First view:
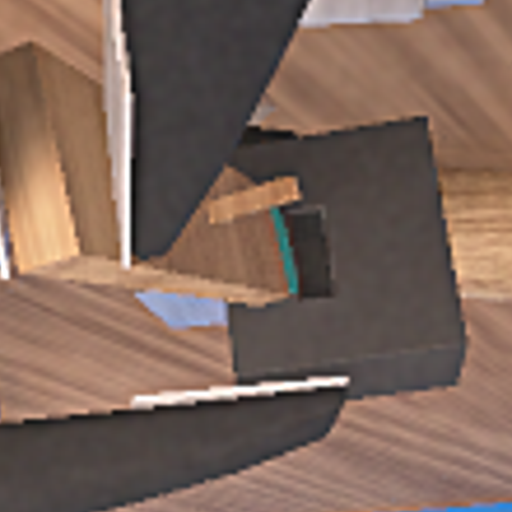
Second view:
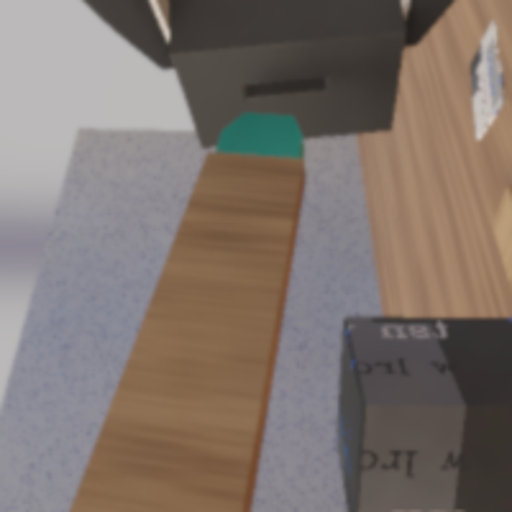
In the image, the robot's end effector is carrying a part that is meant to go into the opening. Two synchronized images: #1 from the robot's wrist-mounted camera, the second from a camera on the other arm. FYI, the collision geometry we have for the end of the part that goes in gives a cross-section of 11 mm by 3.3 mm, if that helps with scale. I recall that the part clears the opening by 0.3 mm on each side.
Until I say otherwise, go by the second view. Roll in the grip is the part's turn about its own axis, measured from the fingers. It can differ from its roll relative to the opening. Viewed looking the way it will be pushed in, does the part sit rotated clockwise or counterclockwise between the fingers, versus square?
counterclockwise
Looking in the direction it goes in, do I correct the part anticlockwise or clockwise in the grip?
clockwise
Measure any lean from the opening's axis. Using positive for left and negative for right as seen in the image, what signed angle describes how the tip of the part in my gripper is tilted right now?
-14°
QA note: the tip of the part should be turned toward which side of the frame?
Left
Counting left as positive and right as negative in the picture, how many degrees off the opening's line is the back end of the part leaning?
14°
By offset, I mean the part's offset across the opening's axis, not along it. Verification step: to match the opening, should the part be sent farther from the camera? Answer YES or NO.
YES
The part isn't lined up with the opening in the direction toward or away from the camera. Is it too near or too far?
Too near
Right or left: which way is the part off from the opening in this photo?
It's off to the left.
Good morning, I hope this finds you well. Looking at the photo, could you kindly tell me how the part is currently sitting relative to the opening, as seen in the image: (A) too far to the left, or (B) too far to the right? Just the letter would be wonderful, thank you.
A
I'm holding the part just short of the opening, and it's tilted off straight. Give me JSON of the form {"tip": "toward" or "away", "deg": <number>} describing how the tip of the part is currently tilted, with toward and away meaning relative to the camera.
{"tip": "away", "deg": 17}
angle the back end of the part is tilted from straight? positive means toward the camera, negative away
+17°
